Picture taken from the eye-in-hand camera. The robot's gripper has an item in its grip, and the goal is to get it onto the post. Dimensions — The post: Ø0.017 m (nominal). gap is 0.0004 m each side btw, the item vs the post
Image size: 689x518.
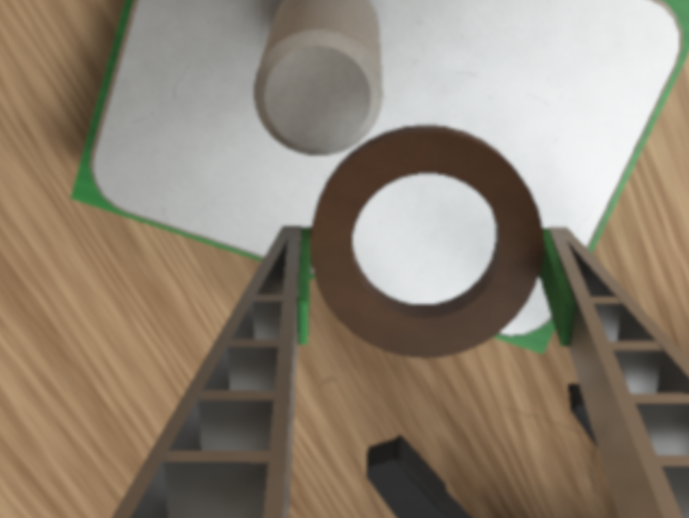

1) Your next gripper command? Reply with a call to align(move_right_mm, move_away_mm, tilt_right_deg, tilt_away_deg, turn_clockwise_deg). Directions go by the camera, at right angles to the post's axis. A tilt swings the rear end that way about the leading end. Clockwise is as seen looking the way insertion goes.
align(-13.4, -14.9, 0, 10, 0)
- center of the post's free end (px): (317,98)
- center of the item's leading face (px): (423,235)
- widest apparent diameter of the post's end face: 106 px
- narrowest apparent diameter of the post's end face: 102 px
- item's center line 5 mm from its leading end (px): (425,244)
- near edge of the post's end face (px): (316,45)
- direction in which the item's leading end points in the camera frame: [0.05, -0.23, 0.97]
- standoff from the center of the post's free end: 0.011 m
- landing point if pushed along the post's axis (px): (420,203)
